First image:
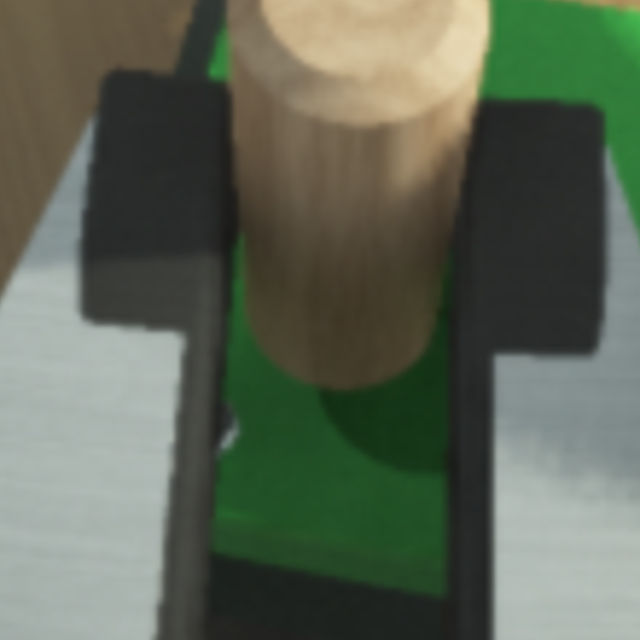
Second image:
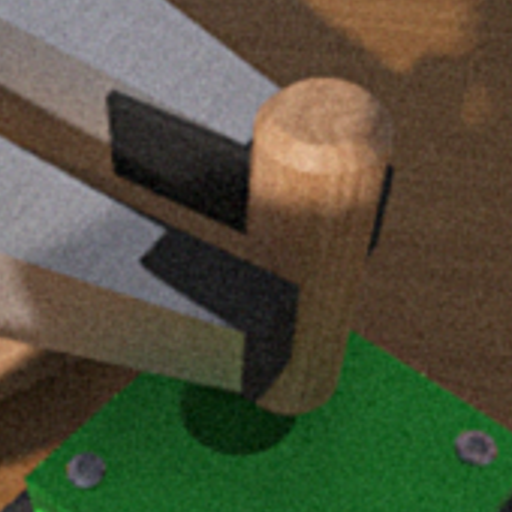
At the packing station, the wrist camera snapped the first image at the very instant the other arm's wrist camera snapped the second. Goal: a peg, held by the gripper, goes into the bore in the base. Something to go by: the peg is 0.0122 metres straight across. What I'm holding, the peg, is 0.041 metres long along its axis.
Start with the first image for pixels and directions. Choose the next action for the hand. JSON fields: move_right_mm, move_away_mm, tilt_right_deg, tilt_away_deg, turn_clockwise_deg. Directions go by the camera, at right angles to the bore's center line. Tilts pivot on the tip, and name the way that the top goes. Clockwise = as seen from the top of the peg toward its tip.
{"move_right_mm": 6.1, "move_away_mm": -3.1, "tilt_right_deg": 0, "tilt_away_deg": 0, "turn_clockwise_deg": 0}
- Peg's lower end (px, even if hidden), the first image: (340, 310)
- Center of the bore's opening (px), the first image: (430, 369)
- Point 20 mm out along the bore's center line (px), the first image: (452, 254)
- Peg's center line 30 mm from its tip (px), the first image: (352, 103)
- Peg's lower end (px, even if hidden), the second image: (287, 379)
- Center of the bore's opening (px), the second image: (237, 404)
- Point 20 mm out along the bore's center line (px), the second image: (244, 302)
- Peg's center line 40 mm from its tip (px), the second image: (323, 123)
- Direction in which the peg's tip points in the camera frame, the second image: [0.07, 0.55, 0.83]
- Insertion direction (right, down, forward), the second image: [0.07, 0.55, 0.83]
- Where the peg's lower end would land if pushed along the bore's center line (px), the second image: (286, 384)
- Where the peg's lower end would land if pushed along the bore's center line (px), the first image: (340, 315)
